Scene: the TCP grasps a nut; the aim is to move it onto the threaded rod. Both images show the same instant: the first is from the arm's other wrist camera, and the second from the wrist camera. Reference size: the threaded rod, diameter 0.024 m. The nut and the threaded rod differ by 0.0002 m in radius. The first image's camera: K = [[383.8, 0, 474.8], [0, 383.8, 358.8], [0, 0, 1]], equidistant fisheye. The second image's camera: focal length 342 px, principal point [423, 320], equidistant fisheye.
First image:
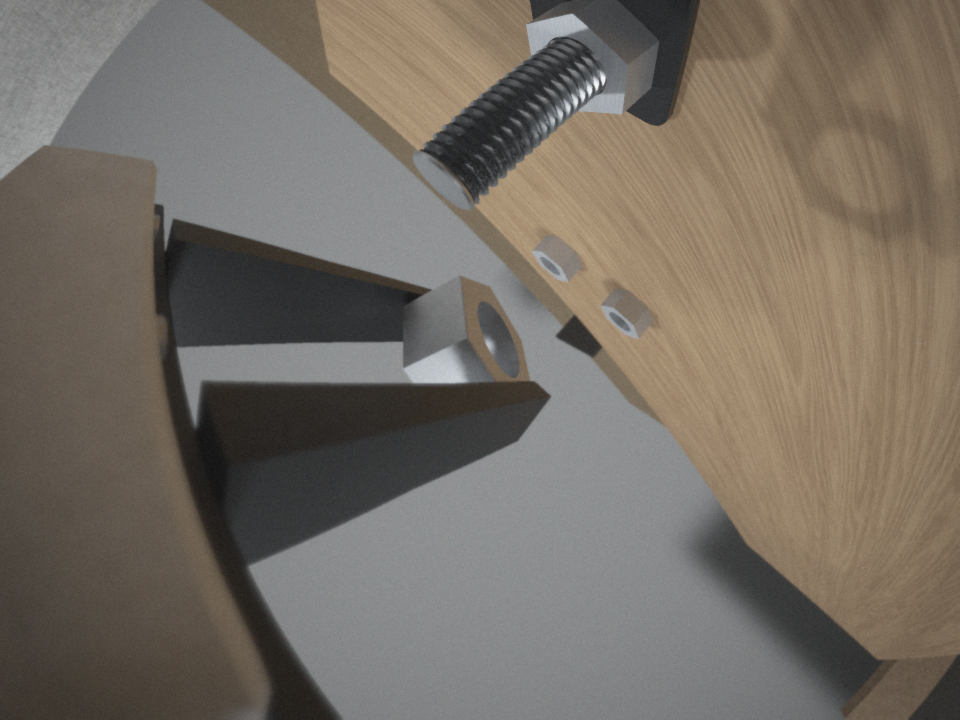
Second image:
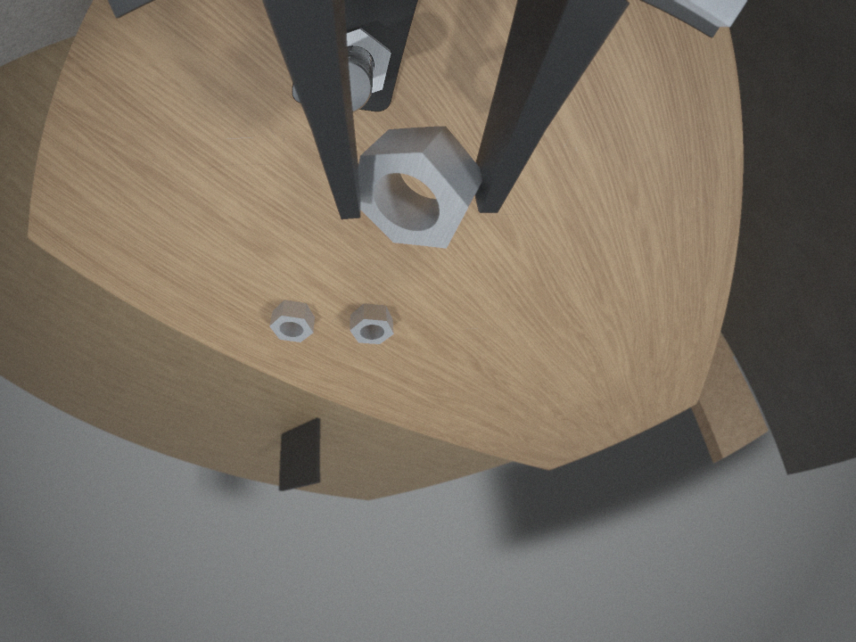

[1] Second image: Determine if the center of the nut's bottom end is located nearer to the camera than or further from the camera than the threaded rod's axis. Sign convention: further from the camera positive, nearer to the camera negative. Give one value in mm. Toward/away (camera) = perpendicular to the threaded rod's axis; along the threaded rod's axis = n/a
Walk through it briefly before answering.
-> The second image: leading end at [428, 172], threaded rod at [342, 88]
The first image: leading end at [499, 339], threaded rod at [440, 183]
Let g be the gap along the axis, d the offset away from the second image's camera, and s the offset to the right in the second image
s ≈ 29.7 mm
In the second image it looks 17.8 mm out along the axis: 0.22 g + 0.86 d - 0.47 s = 17.8
In the first image it looks 19.4 mm out along the axis: 0.97 g + 0.14 d - 0.19 s = 19.4
Solving: g = 21.3 mm, d = 31.5 mm
Answer: 31.5
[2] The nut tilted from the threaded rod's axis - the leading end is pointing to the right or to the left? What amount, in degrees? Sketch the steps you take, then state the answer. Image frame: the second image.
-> Leading end at [428, 172]
20 mm back along its center line: [405, 202]
If it were straight, that would be at [436, 199]
The difference has a component of 29.8 px to the left
At about 3.01 px/mm, that's 29.8 / 3.01 = 9.9 mm
Its back end leans asin(9.9 / 20) = 30° that way, so its leading end points to the right
Answer: 30° right
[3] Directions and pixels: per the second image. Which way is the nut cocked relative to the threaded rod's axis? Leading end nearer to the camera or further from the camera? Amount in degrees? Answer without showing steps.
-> 7° nearer
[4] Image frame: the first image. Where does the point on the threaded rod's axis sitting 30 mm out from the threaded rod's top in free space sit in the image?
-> [366, 260]
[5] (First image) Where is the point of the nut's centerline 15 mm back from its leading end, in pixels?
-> [457, 358]
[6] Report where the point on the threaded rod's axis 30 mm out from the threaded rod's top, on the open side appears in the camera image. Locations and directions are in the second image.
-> [333, 107]
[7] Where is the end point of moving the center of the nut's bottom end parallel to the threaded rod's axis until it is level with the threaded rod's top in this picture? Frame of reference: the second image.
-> [421, 151]
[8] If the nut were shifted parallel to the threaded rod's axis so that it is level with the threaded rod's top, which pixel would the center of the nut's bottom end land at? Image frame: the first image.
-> [547, 287]
